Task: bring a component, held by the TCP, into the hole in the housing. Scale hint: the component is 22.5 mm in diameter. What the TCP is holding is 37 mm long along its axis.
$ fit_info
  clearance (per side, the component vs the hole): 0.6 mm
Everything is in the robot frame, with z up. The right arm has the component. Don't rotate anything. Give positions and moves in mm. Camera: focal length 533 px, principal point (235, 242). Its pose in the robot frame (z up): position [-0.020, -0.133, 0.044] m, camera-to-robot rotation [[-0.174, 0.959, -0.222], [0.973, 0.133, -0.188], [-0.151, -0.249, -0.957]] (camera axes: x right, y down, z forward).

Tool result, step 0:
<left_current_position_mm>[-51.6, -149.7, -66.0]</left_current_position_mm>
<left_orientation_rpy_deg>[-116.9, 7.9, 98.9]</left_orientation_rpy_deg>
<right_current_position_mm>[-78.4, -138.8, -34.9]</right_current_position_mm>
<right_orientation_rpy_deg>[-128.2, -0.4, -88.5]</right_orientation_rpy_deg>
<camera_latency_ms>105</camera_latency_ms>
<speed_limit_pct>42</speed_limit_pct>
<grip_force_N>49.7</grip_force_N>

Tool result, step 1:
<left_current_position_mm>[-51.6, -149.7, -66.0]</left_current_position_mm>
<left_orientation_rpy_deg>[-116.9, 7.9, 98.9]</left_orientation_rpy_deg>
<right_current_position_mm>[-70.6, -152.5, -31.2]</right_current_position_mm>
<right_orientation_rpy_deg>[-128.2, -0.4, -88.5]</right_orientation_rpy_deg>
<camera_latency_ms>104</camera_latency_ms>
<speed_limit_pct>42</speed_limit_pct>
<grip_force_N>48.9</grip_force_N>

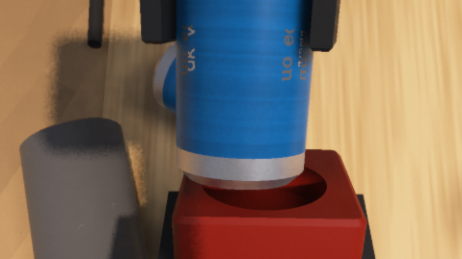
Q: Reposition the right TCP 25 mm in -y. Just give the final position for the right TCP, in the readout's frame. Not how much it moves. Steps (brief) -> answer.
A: Now at [-70.6, -152.5, -31.2]
Move by [0.0, -25.0, 0.0]
x: -70.6 + 0.0 = -70.6
y: -152.5 - 25.0 = -177.5
z: -31.2 + 0.0 = -31.2
So: [-70.6, -177.5, -31.2]
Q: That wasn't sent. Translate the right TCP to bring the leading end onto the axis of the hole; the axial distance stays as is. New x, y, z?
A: [-74.8, -149.1, -35.5]
